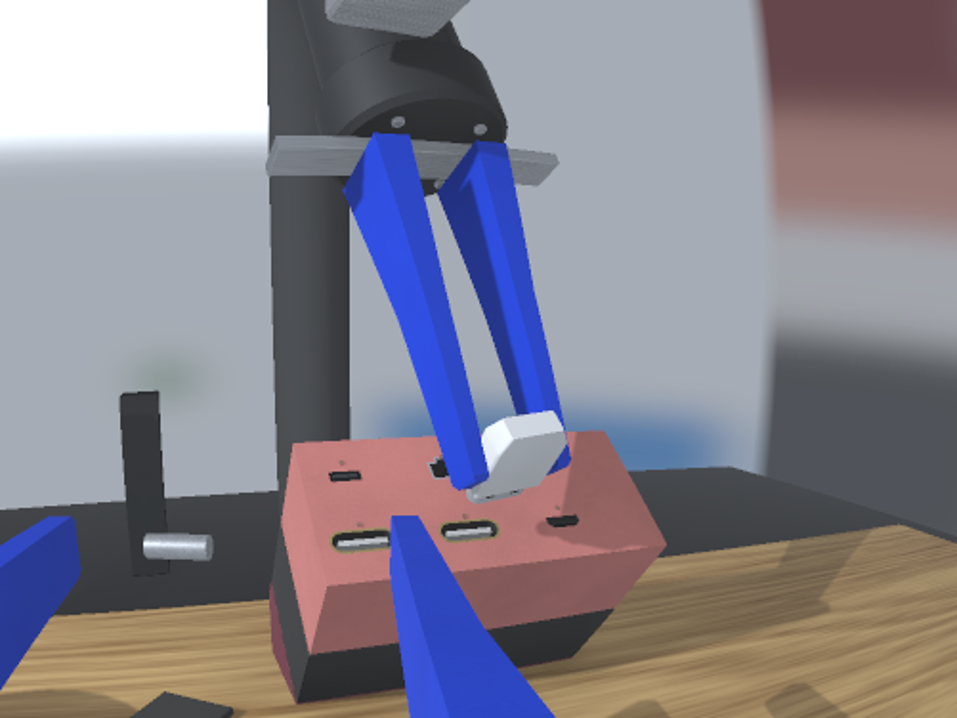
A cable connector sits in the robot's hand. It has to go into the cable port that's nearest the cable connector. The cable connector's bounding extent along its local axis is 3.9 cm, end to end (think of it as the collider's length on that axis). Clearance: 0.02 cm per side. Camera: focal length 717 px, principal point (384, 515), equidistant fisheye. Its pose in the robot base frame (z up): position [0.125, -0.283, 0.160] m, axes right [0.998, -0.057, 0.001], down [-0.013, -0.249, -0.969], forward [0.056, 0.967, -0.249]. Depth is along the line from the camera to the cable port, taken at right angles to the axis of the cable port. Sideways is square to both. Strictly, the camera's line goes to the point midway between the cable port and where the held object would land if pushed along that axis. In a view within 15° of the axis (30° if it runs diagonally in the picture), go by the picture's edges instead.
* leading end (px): (494, 491)
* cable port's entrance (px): (470, 530)
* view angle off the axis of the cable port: 41 deg
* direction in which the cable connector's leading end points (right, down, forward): [-0.19, 0.51, 0.84]
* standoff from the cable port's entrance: 20.4 mm
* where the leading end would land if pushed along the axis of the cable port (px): (477, 526)
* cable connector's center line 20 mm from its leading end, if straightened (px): (513, 453)

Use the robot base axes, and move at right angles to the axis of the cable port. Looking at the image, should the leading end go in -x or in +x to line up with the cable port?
-x

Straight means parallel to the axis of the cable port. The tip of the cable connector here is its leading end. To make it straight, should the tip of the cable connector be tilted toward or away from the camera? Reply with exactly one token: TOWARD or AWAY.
TOWARD

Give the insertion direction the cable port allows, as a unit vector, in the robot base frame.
[-0.17, 0.60, -0.78]

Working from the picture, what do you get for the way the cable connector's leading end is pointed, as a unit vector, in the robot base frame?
[-0.15, 0.70, -0.70]

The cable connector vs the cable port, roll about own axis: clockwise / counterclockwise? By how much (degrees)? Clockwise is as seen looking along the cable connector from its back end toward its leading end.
7 deg counterclockwise

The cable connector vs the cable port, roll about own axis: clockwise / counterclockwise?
counterclockwise

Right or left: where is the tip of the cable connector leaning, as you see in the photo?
left

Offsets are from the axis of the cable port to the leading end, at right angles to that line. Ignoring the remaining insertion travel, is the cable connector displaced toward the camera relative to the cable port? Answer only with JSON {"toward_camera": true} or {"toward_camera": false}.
{"toward_camera": false}

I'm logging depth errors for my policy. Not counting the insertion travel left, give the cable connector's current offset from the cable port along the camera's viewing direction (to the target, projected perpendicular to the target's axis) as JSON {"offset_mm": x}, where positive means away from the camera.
{"offset_mm": 3.5}
